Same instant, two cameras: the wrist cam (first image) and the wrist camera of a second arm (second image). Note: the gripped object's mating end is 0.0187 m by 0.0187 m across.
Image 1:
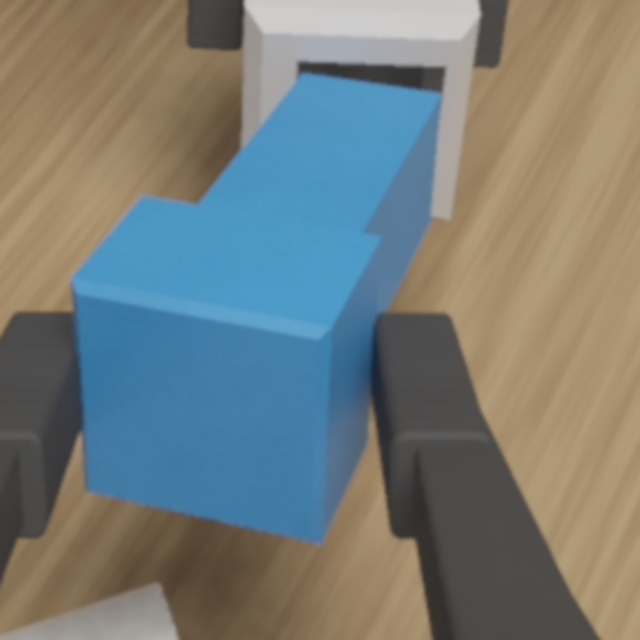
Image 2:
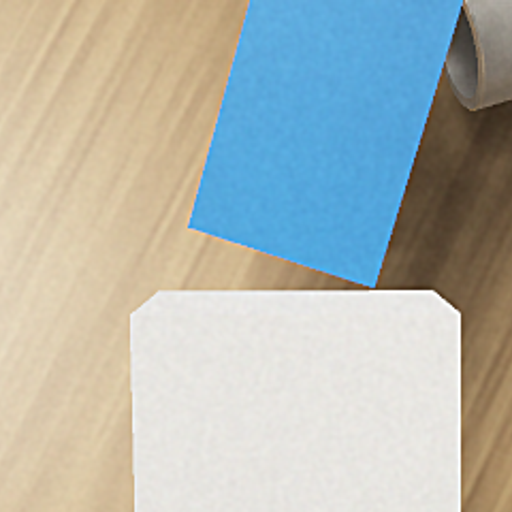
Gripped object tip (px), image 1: x=367, y=149
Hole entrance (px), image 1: x=366, y=126
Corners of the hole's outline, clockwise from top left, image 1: x=297, y=60, x=446, y=66, x=430, y=188, x=290, y=183
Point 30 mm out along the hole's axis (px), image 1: x=374, y=266
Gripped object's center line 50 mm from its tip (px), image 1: x=245, y=341
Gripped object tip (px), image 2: x=282, y=256
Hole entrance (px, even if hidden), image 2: x=282, y=306
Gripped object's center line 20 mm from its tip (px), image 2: x=340, y=57
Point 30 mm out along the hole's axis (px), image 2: x=278, y=0
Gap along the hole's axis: 5.1 mm
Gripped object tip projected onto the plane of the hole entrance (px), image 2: x=283, y=306
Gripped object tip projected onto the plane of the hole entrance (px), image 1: x=365, y=127
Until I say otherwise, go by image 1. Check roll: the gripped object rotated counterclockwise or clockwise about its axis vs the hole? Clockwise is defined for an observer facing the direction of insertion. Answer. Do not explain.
Counterclockwise
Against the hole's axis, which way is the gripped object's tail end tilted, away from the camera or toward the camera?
Toward
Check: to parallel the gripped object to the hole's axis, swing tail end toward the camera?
No
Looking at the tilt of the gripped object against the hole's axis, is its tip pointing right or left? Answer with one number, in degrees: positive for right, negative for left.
+16
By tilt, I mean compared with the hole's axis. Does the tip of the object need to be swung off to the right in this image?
No.
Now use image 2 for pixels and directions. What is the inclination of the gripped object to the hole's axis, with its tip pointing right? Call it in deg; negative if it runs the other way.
-17
